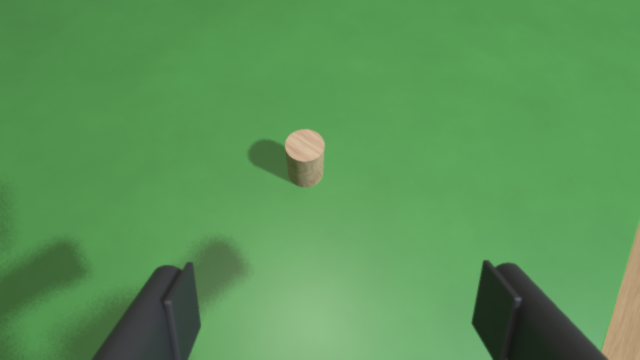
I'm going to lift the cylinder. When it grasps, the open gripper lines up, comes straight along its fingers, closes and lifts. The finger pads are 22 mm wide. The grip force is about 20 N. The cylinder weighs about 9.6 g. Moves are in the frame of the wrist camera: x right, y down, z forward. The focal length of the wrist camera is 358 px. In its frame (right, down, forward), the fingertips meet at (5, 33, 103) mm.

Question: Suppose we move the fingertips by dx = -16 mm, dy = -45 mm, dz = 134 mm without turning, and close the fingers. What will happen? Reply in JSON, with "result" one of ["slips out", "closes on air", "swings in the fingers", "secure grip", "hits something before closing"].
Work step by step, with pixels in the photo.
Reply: Open fingertips: (243, 160) and (364, 160)
Their height above the table: 19 mm
Way in: clear.
The fingers overlap it by 16 mm from their tips.
Width at the pads: 24 mm
Once gripped, the pads press on it head-on.
Weight: about 9.6 g
Center of mass: (305, 159)
The pads can hold that.
Answer: {"result": "secure grip"}

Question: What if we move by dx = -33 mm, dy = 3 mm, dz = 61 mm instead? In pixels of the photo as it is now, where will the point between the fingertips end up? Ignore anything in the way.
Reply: (260, 258)

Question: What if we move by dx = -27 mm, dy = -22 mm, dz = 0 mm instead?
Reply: (244, 216)

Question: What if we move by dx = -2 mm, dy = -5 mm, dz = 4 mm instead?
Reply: (330, 273)

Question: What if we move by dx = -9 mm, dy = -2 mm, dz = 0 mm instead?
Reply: (308, 286)
